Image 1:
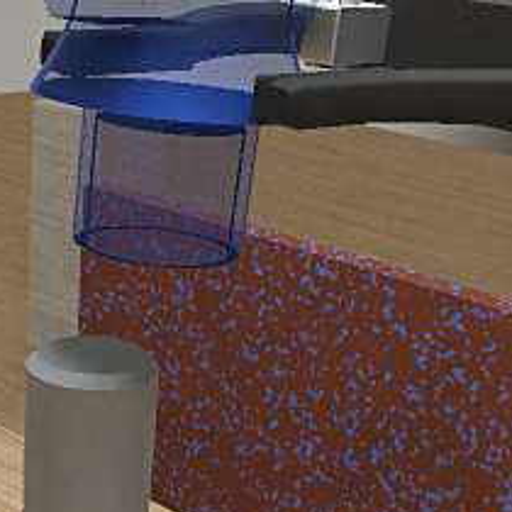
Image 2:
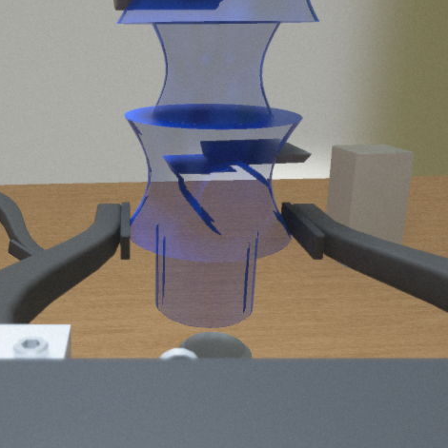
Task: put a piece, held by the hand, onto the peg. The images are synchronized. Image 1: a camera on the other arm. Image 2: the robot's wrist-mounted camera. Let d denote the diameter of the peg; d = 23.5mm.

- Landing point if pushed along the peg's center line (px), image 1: [149, 354]
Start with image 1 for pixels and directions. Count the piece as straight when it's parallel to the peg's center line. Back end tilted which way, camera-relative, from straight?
Away from the camera.
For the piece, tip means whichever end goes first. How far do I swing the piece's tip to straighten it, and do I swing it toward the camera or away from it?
2°, away from the camera
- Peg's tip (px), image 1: [93, 354]
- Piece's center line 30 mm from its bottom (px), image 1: [178, 55]
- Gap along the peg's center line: 19.1 mm
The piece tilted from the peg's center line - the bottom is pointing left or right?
Left
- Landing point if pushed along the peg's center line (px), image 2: [201, 360]
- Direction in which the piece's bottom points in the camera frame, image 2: [0.01, 0.95, 0.31]
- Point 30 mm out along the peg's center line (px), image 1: [101, 178]
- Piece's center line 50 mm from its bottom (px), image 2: [210, 136]
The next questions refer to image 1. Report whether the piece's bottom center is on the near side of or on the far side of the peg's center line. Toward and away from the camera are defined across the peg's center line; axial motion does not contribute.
Far side
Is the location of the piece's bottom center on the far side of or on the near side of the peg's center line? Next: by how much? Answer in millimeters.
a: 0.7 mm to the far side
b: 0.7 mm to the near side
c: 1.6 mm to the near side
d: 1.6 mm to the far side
d
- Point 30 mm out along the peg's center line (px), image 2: [218, 258]
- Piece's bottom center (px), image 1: [157, 246]
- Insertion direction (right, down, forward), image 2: [0.01, 0.97, 0.26]
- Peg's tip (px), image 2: [214, 346]
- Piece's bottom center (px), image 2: [203, 303]
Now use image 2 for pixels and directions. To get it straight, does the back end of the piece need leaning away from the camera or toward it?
Away from the camera
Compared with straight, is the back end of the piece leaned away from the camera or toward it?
Toward the camera
